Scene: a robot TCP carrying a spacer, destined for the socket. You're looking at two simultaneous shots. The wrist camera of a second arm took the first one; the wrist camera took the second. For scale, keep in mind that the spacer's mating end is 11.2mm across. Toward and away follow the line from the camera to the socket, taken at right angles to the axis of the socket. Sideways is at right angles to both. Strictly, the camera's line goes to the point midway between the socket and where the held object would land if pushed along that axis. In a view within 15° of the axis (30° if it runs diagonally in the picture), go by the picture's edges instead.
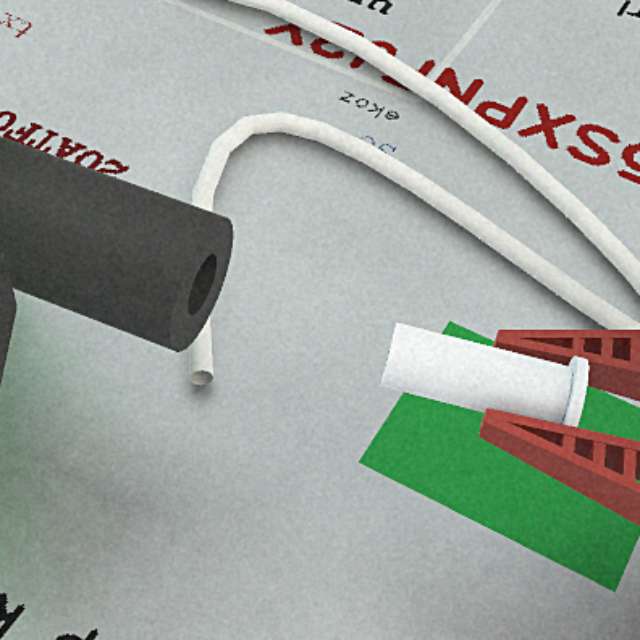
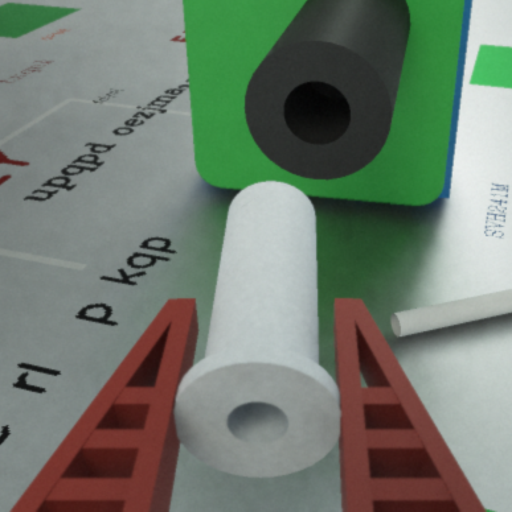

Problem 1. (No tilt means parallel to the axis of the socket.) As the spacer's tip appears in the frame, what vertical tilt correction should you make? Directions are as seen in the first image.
Tip tilted up
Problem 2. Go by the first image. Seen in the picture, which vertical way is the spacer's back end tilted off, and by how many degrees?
Up, 6°
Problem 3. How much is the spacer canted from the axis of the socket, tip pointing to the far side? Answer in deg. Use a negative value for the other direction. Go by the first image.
-9
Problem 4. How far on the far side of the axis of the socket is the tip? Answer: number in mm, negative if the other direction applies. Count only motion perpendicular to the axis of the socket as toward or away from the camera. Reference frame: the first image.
0.2
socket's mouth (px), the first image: x=202, y=284
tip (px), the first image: x=388, y=354
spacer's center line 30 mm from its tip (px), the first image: x=558, y=397
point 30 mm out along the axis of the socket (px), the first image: x=358, y=342
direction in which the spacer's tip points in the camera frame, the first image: [-0.97, -0.24, 0.07]
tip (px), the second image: x=271, y=218
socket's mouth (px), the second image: x=316, y=113
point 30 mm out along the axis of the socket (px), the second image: x=280, y=196
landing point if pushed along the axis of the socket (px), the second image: x=317, y=114
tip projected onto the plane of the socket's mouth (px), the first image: x=202, y=284
